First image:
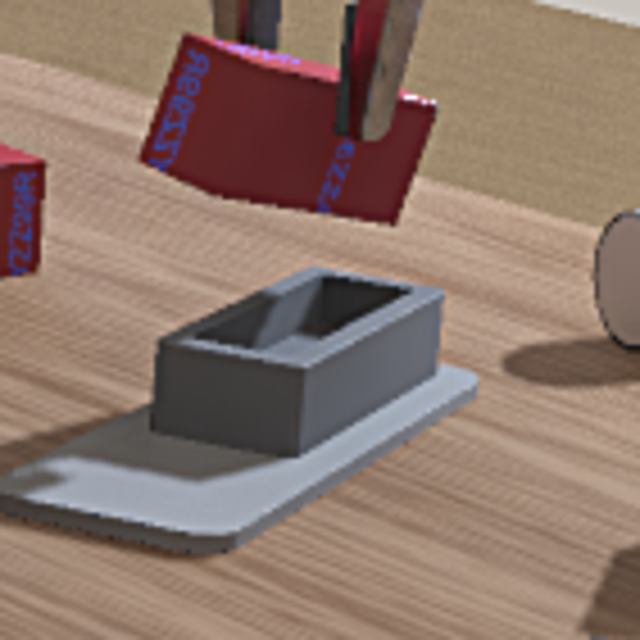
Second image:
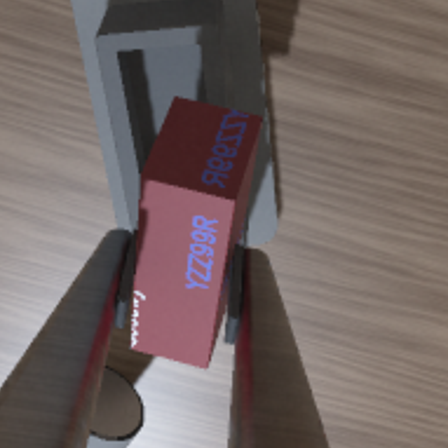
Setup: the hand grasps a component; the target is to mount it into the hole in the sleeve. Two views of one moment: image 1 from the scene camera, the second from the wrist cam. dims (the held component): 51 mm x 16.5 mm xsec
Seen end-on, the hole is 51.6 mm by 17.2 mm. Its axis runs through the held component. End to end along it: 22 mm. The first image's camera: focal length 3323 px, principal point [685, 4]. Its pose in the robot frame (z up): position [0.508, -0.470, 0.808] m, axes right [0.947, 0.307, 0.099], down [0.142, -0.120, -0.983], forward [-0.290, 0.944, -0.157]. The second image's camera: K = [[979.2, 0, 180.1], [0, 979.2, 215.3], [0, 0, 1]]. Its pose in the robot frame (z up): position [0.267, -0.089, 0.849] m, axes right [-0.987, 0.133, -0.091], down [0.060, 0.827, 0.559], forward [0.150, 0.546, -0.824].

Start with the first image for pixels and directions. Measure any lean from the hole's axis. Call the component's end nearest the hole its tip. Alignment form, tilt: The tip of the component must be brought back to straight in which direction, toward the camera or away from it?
The tip must be brought back 5° away from the camera.
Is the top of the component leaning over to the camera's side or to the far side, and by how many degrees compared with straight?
To the far side, 5 degrees.
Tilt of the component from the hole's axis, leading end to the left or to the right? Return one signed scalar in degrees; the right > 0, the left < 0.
-15
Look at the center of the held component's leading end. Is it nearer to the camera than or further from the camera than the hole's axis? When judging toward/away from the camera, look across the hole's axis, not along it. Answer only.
further
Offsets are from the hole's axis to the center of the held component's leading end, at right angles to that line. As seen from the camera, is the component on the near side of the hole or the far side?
far
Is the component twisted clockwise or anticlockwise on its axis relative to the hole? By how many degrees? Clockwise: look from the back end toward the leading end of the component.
clockwise, 14°
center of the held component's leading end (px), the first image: [270, 195]
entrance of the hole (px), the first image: [306, 313]
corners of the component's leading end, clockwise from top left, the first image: [136, 161], [322, 193], [396, 227], [214, 197]
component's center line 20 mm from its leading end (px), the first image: [312, 80]
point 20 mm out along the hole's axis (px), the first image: [316, 193]
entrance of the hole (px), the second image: [175, 157]
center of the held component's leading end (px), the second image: [206, 201]
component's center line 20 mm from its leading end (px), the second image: [179, 275]
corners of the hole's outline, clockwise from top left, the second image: [116, 51], [199, 43], [227, 251], [153, 255]
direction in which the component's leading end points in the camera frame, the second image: [0.26, -0.71, 0.66]
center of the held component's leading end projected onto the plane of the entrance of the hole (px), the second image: [212, 154]
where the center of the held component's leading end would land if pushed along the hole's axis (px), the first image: [261, 304]
